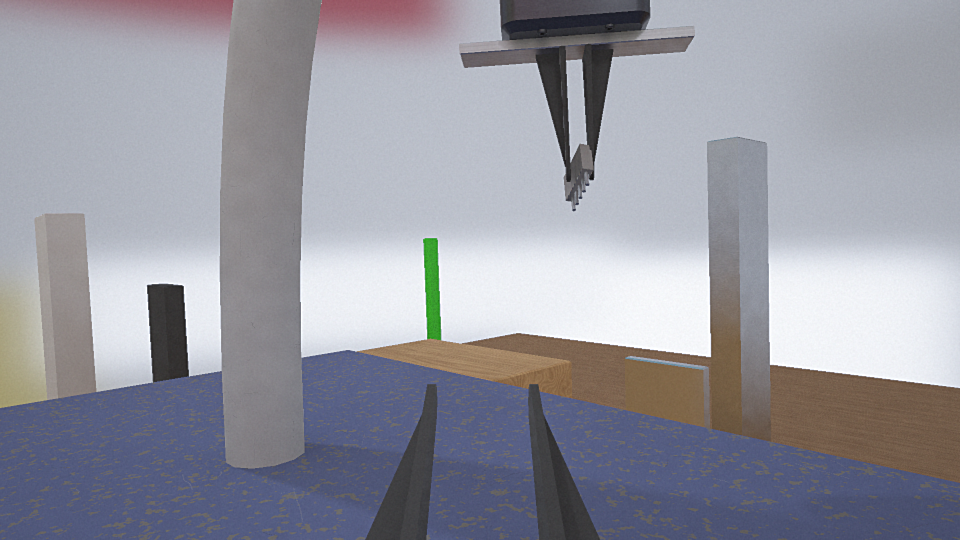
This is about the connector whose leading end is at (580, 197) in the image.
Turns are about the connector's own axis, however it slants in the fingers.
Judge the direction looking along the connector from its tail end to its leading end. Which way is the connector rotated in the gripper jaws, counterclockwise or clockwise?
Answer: counterclockwise

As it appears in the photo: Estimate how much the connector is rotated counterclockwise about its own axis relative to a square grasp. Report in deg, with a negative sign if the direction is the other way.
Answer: -17.5
